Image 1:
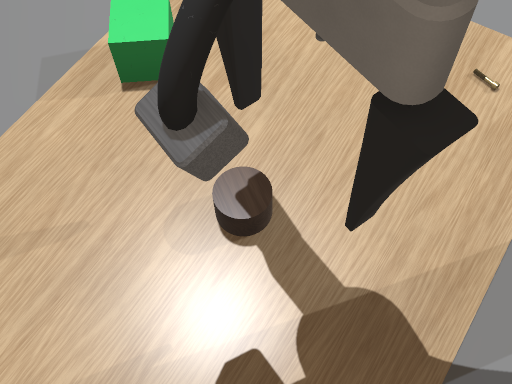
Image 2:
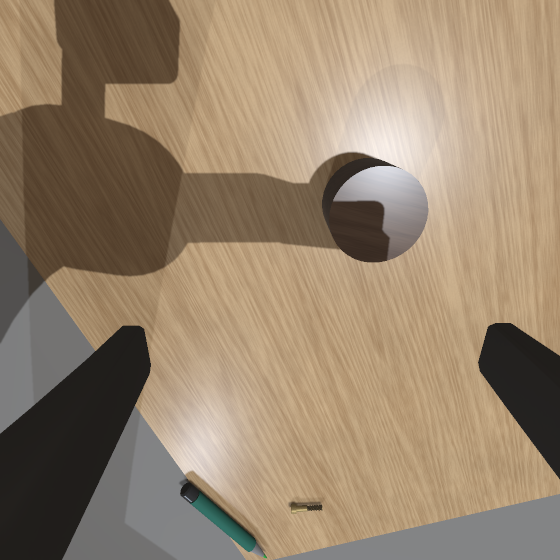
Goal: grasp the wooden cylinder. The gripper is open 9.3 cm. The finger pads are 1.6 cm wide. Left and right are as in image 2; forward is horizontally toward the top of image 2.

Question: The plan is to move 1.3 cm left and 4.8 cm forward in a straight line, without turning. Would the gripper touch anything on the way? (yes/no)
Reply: no
